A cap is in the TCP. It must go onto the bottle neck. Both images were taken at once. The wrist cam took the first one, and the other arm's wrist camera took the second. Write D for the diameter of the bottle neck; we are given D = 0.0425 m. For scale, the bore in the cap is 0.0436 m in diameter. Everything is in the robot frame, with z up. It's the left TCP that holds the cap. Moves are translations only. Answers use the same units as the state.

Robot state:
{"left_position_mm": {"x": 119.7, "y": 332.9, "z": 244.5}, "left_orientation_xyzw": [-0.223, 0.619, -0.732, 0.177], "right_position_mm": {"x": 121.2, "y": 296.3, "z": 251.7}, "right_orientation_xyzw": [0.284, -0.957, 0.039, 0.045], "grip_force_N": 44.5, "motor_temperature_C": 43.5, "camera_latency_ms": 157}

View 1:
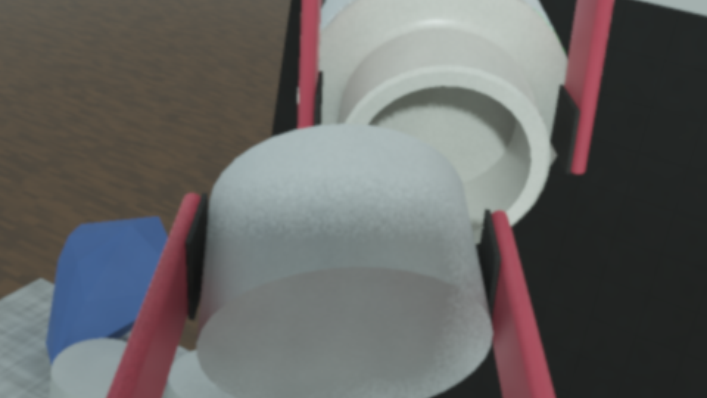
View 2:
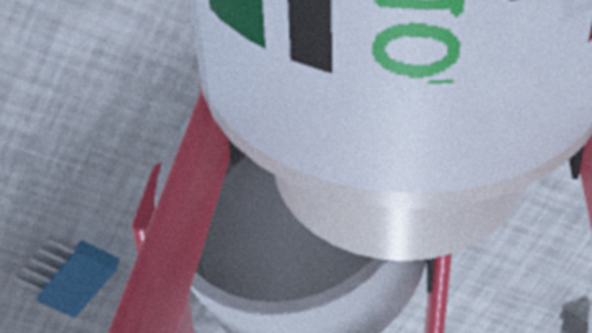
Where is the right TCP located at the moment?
{"x": 121.2, "y": 296.3, "z": 251.7}
